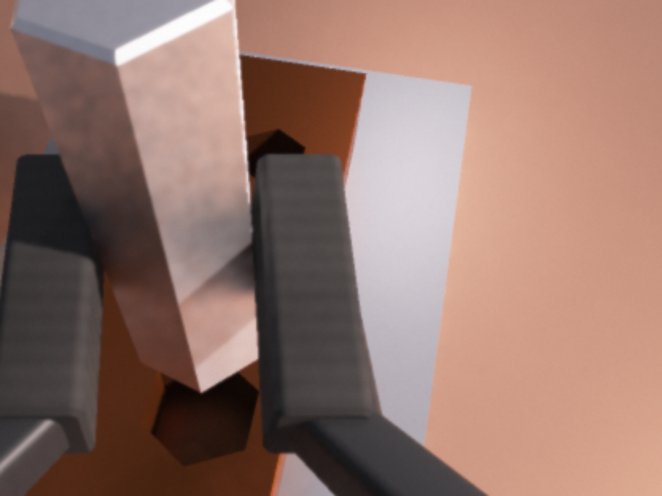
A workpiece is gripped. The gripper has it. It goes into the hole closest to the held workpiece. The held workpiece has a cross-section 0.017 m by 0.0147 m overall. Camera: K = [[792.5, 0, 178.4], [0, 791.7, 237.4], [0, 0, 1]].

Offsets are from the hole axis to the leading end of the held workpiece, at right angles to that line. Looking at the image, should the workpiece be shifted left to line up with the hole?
Yes
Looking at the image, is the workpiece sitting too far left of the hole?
No
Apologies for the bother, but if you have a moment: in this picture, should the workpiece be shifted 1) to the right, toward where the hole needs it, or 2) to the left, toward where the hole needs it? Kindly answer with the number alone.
2
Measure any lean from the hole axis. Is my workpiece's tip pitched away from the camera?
No.
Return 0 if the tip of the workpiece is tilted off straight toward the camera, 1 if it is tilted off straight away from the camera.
0
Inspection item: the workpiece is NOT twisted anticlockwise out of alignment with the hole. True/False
False
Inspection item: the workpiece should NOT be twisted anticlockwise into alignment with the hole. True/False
True
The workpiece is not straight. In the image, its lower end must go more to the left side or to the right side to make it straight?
left
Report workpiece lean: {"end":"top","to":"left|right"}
{"end":"top","to":"left"}
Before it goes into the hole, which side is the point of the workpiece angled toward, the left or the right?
It's angled toward the right.
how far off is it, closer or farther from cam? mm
farther, 1.9 mm
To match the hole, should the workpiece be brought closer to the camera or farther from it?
Closer
